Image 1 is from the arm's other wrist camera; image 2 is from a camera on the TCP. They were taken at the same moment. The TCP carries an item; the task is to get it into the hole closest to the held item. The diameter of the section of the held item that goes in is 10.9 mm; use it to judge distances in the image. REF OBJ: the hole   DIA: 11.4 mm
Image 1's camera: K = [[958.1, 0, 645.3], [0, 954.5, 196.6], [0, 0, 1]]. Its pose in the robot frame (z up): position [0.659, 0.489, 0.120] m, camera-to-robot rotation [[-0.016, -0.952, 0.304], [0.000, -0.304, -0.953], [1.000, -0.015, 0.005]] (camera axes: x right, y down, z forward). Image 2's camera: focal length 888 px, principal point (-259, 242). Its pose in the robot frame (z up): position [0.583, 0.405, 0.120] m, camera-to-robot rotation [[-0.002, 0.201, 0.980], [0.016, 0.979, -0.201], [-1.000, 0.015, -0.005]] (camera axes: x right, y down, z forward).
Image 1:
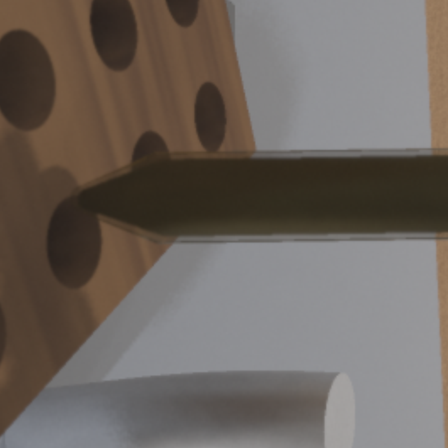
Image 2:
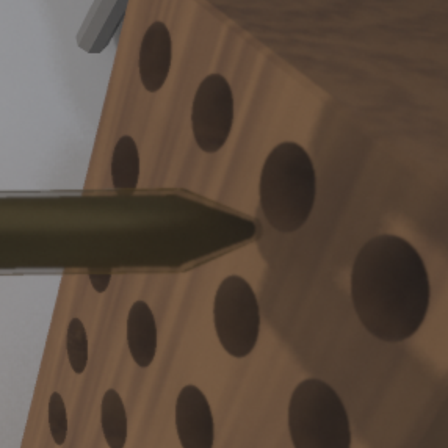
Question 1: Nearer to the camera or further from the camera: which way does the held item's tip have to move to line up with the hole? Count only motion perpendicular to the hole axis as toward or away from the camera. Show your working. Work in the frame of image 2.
Image 2: tip at (256, 229), hole at (286, 187)
Image 1: tip at (76, 199), hole at (75, 242)
Let g be the gap along the axis, d the offset away from image 2's camera, and s the offset downward in image 2
s ≈ 5.3 mm
In image 2 it looks 3.2 mm out along the axis: 0.85 g + 0.53 d - 0.01 s = 3.2
In image 1 it looks -5.1 mm across the axis (down is positive): -0.88 d - 0.48 s = -5.1
Solving: g = 2.0 mm, d = 2.9 mm
=> nearer
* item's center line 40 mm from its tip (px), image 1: (416, 194)
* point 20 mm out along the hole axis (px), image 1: (241, 239)
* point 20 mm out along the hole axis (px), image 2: (126, 189)
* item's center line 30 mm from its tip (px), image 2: (22, 232)
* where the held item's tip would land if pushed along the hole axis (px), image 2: (272, 229)
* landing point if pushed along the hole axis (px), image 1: (59, 199)
